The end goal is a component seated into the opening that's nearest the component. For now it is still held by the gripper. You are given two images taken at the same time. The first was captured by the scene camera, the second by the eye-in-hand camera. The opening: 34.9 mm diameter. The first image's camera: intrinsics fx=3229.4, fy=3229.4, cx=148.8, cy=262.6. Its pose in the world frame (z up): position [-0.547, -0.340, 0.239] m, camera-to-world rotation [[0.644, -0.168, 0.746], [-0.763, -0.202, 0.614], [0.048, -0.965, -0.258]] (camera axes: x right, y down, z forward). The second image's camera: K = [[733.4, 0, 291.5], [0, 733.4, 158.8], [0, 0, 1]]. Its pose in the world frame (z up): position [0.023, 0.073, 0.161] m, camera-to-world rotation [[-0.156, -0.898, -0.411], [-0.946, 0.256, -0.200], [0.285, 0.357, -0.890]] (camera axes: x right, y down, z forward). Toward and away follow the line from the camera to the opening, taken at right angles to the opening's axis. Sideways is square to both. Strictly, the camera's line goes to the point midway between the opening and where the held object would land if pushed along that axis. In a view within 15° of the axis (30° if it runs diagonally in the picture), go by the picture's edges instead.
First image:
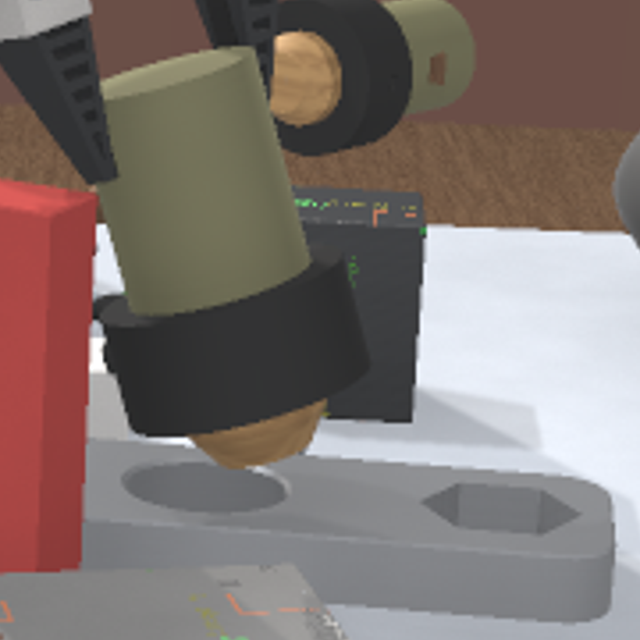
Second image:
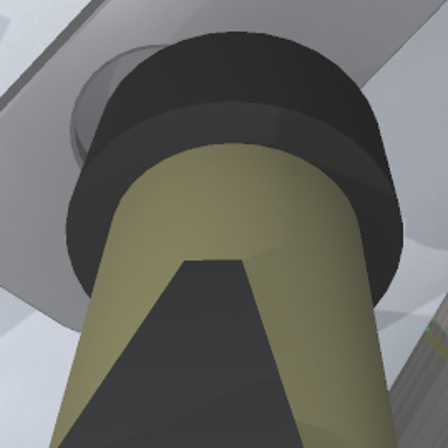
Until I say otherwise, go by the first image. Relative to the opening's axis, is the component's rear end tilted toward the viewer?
No
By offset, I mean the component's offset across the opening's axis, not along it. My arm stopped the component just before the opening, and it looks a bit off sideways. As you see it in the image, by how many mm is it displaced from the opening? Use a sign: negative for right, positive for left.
-12 mm
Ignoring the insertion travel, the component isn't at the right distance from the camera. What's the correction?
Move it farther from the camera.
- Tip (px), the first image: (265, 451)
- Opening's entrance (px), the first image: (206, 484)
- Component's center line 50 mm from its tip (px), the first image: (204, 227)
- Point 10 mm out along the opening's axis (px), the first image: (208, 440)
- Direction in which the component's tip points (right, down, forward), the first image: [0.26, 0.95, 0.19]
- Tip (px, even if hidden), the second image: (242, 127)
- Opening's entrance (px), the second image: (161, 131)
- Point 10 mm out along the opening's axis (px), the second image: (168, 147)
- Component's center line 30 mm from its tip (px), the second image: (237, 220)
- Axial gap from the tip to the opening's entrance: 11 mm
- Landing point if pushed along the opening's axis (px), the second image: (230, 111)
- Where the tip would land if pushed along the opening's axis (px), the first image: (263, 501)
